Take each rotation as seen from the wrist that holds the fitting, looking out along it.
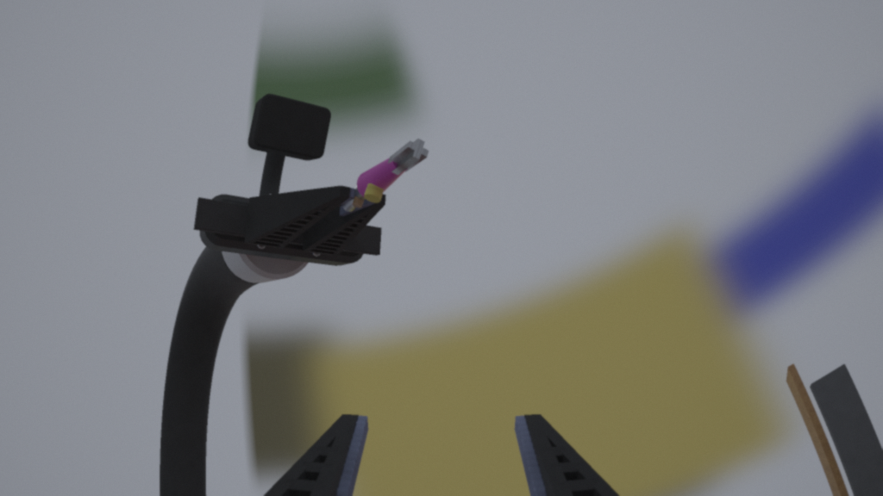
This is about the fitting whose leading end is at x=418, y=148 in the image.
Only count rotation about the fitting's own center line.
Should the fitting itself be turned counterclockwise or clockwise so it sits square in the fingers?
Clockwise
